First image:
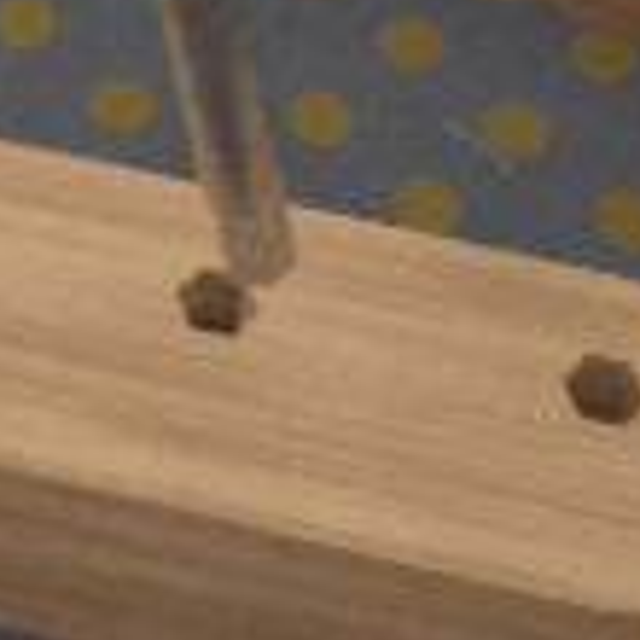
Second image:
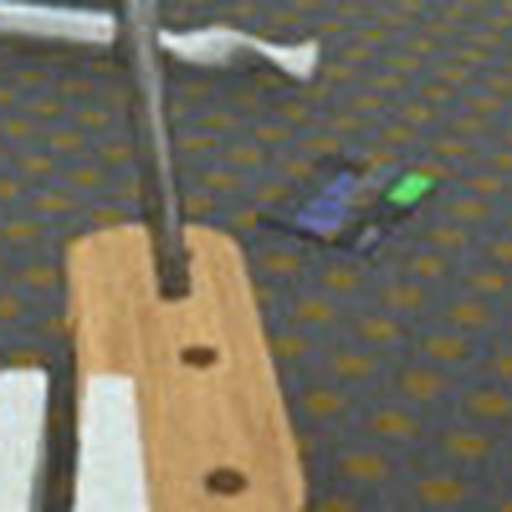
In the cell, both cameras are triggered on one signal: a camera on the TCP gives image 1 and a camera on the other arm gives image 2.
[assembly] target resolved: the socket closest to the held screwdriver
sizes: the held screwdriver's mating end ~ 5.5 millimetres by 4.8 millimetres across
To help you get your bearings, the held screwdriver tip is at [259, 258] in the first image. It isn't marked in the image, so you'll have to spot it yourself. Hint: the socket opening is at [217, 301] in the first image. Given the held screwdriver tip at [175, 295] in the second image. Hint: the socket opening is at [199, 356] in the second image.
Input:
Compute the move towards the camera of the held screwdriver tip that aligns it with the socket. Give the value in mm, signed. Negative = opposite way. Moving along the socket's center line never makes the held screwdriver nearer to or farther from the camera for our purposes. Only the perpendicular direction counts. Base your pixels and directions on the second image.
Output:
-2.6

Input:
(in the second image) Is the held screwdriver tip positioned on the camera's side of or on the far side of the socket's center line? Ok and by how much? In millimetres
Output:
camera's side, 2.6 mm

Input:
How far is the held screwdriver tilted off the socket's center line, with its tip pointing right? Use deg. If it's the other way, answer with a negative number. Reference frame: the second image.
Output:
7.8

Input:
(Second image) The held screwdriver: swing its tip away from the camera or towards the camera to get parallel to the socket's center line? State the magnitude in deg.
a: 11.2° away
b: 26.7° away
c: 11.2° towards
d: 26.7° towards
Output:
a

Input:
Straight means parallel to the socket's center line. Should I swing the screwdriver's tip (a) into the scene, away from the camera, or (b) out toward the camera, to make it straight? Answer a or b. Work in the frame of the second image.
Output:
a

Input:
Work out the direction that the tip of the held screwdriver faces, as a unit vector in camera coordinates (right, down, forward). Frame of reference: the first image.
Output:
[0.20, 0.64, 0.74]

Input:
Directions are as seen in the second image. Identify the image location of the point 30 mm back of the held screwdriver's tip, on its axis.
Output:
[144, 78]

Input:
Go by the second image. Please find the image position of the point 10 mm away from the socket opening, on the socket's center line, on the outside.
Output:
[199, 296]

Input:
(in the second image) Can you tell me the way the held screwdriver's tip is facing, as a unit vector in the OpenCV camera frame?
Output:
[0.11, 0.91, 0.40]

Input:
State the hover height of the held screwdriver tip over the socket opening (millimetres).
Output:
11.8 mm

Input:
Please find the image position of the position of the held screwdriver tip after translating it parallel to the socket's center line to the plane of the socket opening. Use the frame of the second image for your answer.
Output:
[175, 367]

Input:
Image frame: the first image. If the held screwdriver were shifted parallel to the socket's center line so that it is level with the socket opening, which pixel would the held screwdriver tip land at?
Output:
[239, 349]

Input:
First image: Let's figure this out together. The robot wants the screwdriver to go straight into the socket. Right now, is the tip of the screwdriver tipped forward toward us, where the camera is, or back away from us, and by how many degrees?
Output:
Back away from us, 6.8 degrees.

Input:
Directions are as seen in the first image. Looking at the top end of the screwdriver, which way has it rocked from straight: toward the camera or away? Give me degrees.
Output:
Toward the camera, 6.8°

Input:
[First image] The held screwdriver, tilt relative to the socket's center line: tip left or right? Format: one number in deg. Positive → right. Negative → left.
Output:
11.9

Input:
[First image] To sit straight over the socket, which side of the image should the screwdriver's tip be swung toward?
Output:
Left

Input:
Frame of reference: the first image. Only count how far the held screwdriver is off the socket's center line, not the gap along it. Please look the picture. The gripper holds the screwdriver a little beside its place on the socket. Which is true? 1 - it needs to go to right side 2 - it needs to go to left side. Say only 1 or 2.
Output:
2

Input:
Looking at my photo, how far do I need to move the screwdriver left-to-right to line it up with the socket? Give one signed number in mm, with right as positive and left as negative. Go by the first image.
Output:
-2.3 mm
